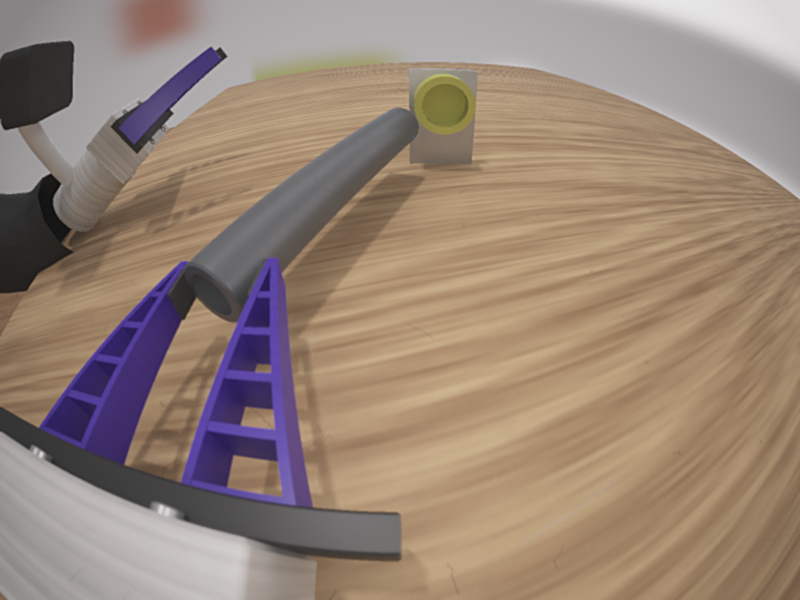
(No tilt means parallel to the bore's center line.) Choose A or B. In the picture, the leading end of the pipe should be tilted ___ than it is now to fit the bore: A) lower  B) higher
A
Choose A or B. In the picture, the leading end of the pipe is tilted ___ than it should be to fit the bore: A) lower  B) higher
B
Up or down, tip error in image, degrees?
Up 2°
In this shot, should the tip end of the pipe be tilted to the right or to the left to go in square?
It should be tilted to the left.
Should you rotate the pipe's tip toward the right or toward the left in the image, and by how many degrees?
Toward the left, 21°
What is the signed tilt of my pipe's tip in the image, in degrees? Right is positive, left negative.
21°
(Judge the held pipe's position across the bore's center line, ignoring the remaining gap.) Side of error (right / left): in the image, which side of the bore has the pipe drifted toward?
Left
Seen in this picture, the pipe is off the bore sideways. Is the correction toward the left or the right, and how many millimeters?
Toward the right, 24.9 mm
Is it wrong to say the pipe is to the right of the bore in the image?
Yes
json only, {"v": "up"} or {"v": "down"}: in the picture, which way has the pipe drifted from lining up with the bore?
{"v": "down"}
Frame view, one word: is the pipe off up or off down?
down
